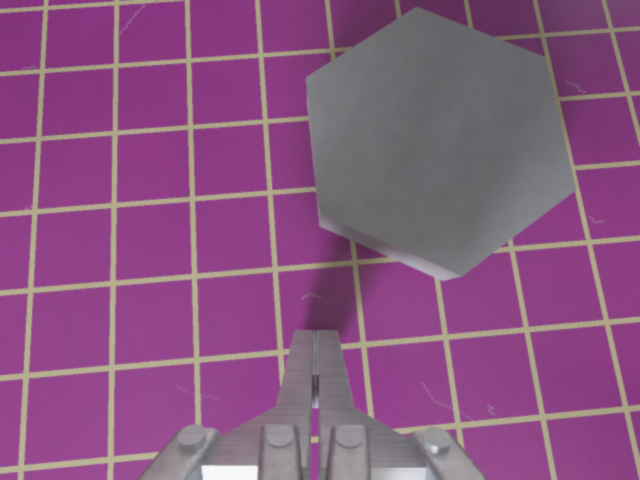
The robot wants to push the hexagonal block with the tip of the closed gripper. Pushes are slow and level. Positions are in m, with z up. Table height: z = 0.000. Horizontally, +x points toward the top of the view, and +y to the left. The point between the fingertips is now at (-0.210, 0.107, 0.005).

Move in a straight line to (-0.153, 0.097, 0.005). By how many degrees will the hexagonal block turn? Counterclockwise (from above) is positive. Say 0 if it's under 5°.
-24

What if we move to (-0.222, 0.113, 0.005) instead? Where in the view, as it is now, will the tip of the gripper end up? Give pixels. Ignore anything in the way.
(295, 389)

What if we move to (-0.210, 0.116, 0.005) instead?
(282, 342)
